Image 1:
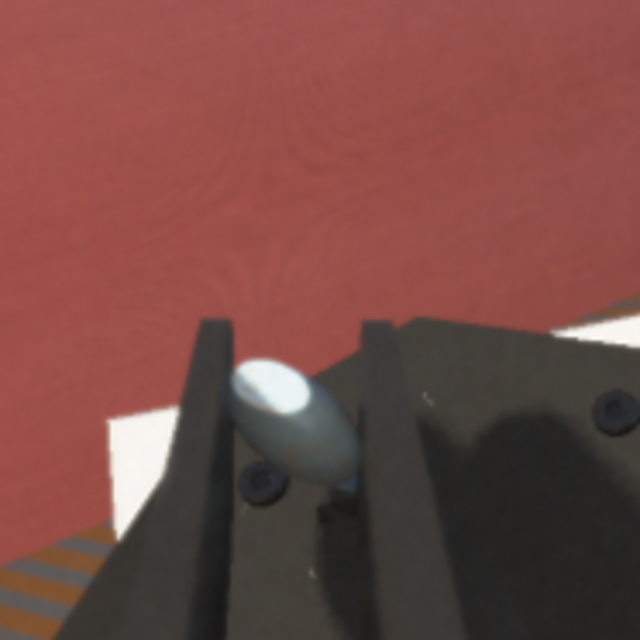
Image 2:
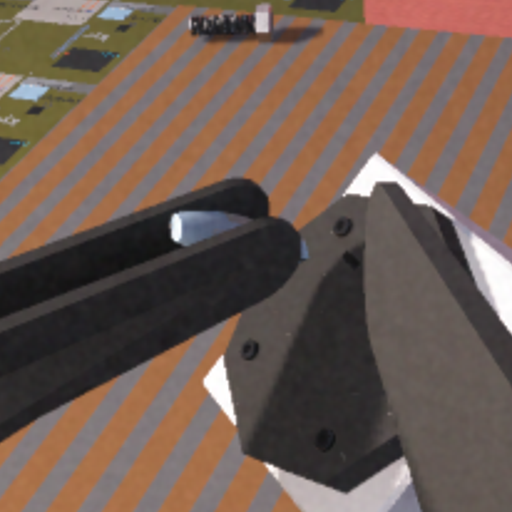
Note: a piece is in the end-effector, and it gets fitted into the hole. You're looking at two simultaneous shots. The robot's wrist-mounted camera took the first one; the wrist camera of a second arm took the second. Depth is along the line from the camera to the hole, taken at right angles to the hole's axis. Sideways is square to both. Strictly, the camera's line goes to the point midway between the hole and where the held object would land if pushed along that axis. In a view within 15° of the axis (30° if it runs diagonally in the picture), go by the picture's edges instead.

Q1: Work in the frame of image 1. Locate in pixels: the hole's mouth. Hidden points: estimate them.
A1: [349, 508]
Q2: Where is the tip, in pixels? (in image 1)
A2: [328, 477]
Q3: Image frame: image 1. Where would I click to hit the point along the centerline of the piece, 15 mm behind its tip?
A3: [300, 432]
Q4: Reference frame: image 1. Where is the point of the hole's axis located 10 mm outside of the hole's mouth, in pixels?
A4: [328, 449]
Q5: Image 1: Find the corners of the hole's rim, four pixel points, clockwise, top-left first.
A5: [316, 505], [379, 492], [382, 511], [318, 524]
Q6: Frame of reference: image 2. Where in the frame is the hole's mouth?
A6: [350, 260]
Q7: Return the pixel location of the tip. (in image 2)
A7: [305, 249]
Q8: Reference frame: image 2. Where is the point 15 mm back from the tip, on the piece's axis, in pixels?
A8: [238, 238]
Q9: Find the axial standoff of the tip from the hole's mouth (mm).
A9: 10.5
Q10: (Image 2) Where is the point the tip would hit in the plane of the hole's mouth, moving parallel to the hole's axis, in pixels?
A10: [341, 271]
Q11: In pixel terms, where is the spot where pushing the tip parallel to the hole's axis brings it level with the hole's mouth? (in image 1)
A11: [351, 538]
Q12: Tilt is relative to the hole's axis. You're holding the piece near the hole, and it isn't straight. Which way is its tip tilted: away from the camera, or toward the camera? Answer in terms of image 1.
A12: away
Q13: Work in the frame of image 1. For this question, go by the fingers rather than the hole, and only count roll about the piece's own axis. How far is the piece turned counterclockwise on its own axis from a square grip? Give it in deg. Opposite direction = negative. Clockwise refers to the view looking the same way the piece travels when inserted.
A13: -21
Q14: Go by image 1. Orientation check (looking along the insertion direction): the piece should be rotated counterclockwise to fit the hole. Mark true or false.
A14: True
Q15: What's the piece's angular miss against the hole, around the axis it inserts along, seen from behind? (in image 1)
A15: 31 degrees clockwise
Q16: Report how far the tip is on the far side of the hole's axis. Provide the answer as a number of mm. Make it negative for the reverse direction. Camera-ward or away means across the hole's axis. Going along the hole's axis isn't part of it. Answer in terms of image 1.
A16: -2.8
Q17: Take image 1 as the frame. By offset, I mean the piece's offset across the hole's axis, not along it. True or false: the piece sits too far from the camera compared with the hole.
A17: False
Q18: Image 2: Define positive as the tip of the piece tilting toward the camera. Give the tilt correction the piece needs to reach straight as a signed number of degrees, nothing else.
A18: -3
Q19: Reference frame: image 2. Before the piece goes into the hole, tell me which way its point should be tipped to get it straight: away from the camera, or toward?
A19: Away
